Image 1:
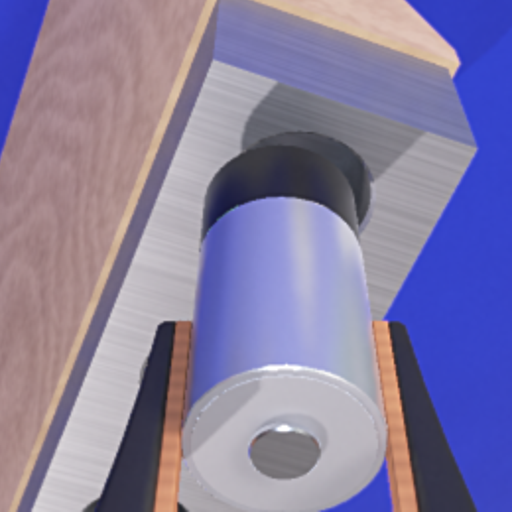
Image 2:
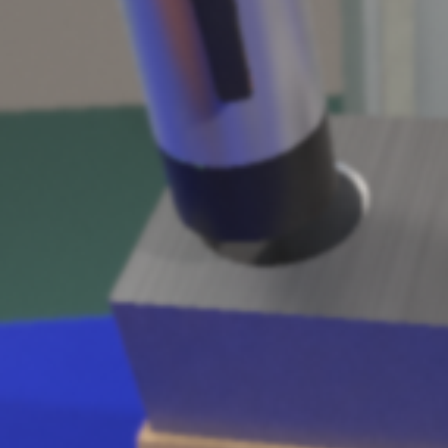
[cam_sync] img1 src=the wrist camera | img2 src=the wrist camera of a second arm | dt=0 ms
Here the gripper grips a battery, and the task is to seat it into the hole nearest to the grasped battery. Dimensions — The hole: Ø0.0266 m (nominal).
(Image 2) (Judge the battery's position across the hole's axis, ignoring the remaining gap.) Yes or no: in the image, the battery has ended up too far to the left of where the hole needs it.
Yes
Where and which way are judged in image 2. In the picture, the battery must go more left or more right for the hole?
More right
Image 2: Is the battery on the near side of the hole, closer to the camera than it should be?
Yes
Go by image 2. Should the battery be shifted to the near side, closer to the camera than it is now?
No
